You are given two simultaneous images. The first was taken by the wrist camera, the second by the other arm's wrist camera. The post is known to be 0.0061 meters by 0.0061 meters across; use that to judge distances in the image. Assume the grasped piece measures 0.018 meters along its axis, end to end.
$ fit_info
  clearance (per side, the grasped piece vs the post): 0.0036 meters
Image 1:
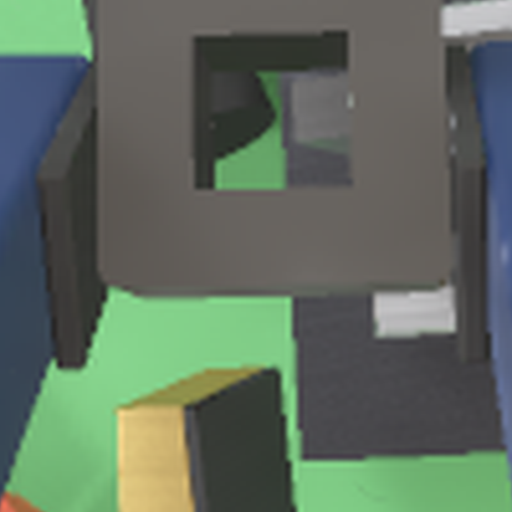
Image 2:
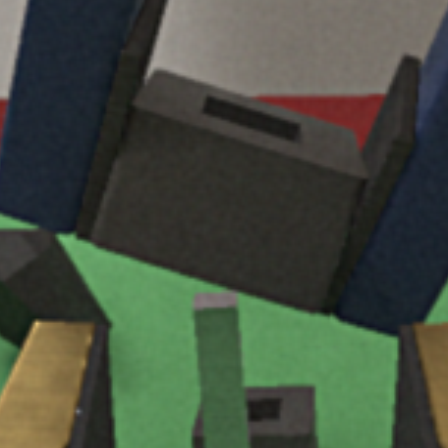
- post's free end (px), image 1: (320, 108)
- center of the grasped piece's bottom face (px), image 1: (284, 140)
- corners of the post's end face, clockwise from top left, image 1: (291, 81), (347, 74), (351, 135), (294, 141)
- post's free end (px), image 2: (215, 299)
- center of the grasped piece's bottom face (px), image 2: (210, 246)
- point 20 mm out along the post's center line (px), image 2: (204, 161)
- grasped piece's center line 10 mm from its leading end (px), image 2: (233, 178)
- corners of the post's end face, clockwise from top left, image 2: (194, 293), (237, 291), (237, 306), (192, 308)
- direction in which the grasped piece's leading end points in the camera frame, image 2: [-0.31, 0.94, 0.12]
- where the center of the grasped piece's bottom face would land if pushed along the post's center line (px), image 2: (215, 310)
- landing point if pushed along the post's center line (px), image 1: (323, 150)
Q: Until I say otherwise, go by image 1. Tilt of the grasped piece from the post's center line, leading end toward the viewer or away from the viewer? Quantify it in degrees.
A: 20° away
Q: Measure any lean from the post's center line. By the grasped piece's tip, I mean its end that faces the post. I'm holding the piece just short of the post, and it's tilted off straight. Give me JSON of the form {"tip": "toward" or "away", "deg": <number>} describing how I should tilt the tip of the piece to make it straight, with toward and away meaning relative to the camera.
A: {"tip": "toward", "deg": 20}
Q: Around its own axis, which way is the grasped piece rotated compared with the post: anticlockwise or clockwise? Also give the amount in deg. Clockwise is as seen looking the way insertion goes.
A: 2° clockwise
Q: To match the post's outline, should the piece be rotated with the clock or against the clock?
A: against
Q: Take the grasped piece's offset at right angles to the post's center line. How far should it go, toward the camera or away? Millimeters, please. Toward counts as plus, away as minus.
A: -2 mm
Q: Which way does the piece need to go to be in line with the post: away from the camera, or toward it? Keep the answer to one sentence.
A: It needs to go away from the camera.
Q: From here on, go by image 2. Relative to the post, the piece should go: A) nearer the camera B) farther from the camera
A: B
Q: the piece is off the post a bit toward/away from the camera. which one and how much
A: toward, 4 mm
